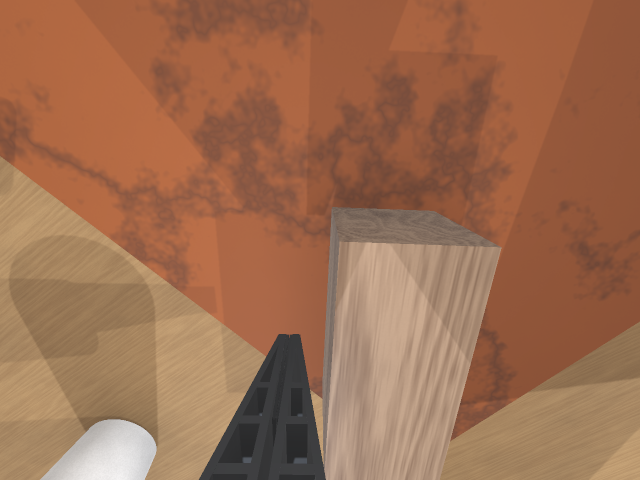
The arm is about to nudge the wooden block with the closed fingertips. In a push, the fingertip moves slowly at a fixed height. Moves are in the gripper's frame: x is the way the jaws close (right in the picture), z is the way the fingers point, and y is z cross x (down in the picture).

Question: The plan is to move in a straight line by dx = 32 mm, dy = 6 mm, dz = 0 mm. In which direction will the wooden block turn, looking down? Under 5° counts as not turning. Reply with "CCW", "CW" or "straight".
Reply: straight

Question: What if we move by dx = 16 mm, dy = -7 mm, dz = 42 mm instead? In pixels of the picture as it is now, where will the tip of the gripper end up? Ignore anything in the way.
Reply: (327, 285)

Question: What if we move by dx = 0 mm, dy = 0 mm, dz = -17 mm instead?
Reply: (284, 386)
